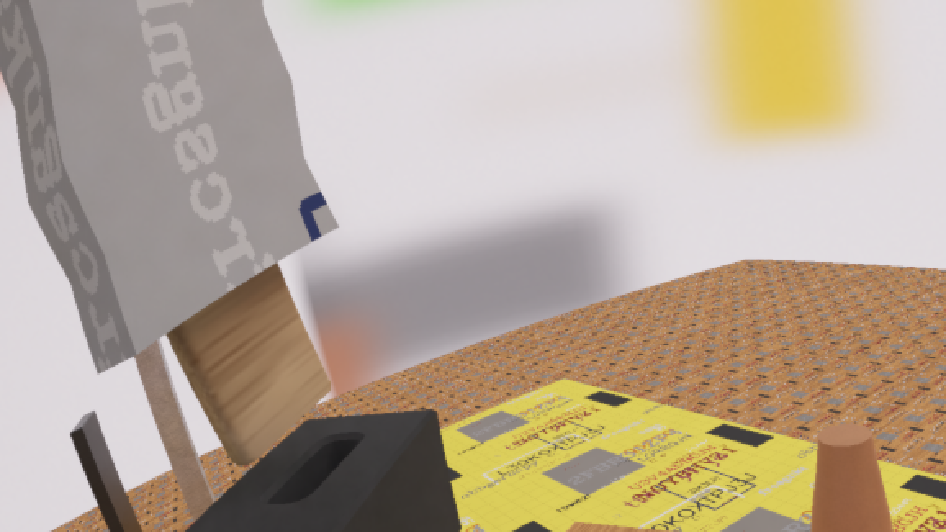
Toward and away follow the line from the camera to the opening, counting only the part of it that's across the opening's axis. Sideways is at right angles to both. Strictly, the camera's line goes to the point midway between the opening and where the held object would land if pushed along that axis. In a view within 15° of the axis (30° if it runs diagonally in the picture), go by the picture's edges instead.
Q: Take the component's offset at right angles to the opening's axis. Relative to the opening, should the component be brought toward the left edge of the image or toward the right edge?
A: It should be brought toward the right edge.
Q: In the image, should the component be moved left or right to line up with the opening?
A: Right
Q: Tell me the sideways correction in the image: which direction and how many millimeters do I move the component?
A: Right, 1.7 mm
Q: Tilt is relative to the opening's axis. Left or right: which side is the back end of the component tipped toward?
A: Left
